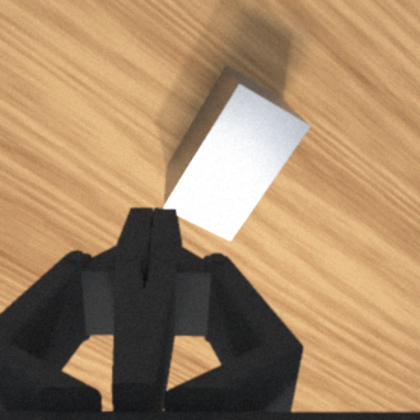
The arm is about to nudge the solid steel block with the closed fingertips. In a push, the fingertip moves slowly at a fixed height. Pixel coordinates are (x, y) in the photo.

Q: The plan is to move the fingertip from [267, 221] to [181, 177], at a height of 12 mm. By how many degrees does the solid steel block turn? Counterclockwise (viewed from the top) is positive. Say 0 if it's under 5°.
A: -51

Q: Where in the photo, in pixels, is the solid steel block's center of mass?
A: [227, 149]
